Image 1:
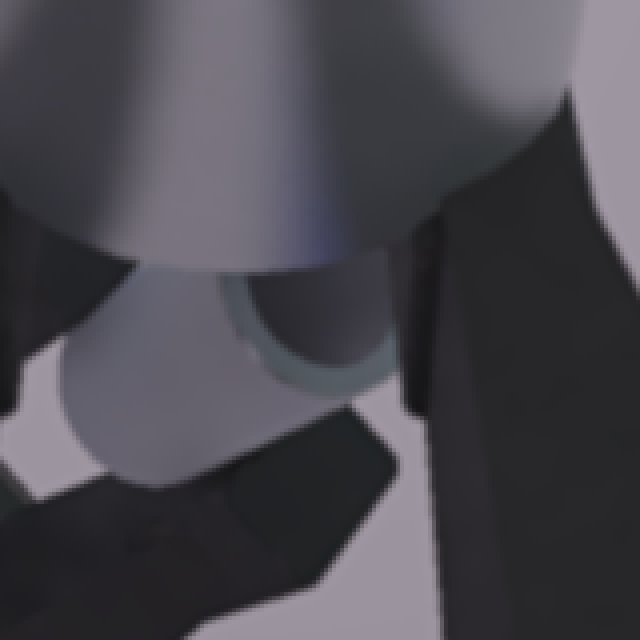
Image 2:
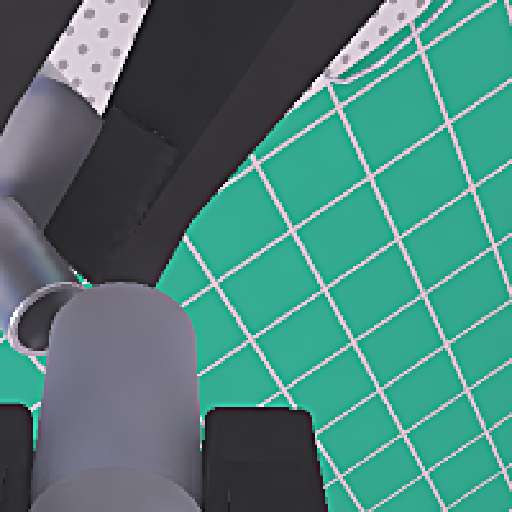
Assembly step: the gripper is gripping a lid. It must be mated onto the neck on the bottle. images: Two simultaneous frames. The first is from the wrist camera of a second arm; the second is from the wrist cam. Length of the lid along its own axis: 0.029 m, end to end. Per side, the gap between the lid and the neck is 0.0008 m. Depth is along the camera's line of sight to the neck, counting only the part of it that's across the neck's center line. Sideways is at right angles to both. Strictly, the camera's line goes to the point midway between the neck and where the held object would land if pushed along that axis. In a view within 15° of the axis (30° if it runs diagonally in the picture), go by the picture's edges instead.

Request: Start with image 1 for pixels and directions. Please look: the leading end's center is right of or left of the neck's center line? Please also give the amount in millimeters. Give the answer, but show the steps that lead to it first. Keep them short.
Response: Leading end at (323, 279), neck at (253, 190)
Gap along the axis ≈ 6.3 mm
Pushed straight on, it lands at (323, 229)
Its miss has a component of 69.9 px right
Scale that way ≈ 14.65 px/mm
Offset = 69.9 / 14.65 = 4.8 mm
Final answer: Right, 4.8 mm
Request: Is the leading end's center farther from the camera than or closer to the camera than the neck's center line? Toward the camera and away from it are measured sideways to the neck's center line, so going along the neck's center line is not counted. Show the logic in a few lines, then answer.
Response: Image 1: leading end at (323, 279), neck at (253, 190)
Image 2: leading end at (122, 341), neck at (51, 320)
Let g be the gap along the axis, d the offset away from image 1's camera, and s the offset to the right in image 1
s ≈ 4.8 mm
In image 1 it looks 6.3 mm out along the axis: 0.57 g - 0.82 d + 0.03 s = 6.3
In image 2 it looks 6.5 mm out along the axis: 0.75 g + 0.3 d + 0.58 s = 6.5
Solving: g = 6.2 mm, d = -3.2 mm
Final answer: Closer
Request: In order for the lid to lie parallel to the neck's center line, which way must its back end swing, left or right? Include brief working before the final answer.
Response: Leading end at (323, 279)
20 mm back along its center line: (198, 353)
If it were straight, that would be at (321, 419)
The difference has a component of 122.0 px left
At about 12.75 px/mm, that's 122.0 / 12.75 = 9.6 mm
Its back end leans asin(9.6 / 20) = 29° that way, so its leading end points right
Final answer: Right
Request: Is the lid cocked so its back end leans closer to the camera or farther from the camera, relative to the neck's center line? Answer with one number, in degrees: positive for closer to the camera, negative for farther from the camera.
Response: -14
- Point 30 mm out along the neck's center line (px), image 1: (261, 405)
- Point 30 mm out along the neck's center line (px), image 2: (190, 508)
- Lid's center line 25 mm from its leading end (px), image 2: (117, 499)
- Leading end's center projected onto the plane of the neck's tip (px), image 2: (96, 307)
